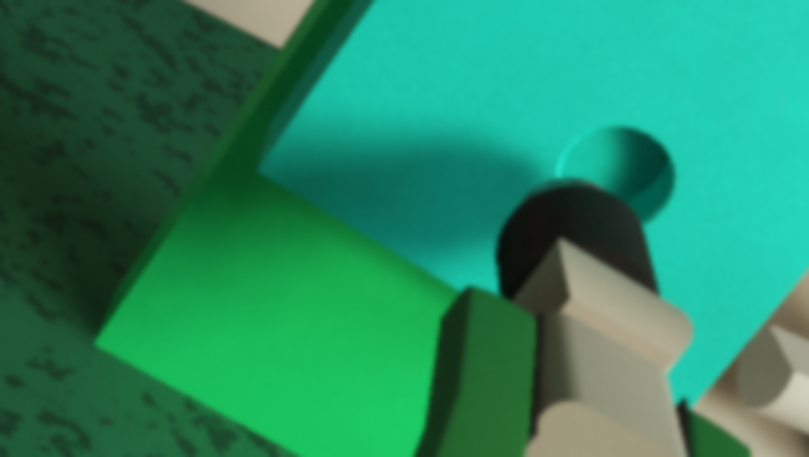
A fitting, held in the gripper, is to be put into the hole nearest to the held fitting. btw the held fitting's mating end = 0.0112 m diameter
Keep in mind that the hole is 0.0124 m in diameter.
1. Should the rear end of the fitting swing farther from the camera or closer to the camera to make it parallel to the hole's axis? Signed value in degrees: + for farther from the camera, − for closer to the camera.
1

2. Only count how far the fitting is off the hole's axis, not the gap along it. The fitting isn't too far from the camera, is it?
Yes, it is.

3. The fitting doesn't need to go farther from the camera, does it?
No, it doesn't.

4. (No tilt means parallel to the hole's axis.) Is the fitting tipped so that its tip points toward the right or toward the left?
Its tip points toward the left.

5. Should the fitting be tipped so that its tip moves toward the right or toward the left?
Its tip should move toward the right.
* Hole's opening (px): (616, 179)
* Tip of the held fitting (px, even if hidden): (566, 222)
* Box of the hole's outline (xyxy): [559, 127, 672, 229]
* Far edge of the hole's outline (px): (618, 229)
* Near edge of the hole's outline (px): (613, 127)
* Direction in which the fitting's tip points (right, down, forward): [-0.10, -0.42, 0.90]
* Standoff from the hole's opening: 9 mm
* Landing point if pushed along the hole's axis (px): (565, 187)
